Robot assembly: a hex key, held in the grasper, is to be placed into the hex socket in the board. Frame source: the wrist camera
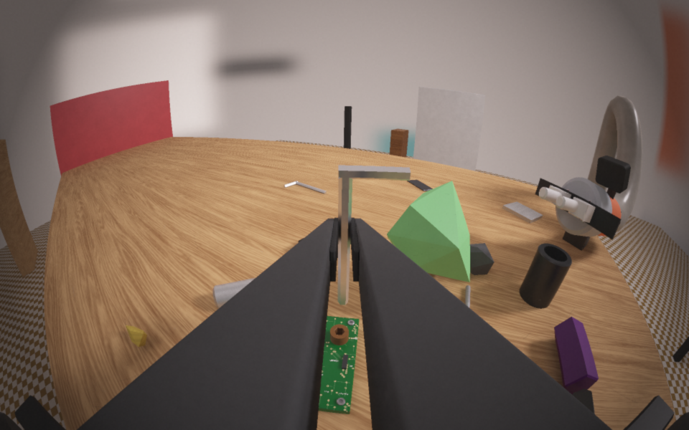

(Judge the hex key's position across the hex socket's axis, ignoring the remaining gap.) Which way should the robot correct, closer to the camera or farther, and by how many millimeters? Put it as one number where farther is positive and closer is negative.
+3 mm
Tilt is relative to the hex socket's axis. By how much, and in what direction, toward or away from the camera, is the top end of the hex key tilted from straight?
2° toward the camera
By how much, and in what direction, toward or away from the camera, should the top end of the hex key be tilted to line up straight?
2° away from the camera
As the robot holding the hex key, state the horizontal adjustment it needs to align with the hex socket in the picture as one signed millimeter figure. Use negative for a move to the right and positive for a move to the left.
+2 mm
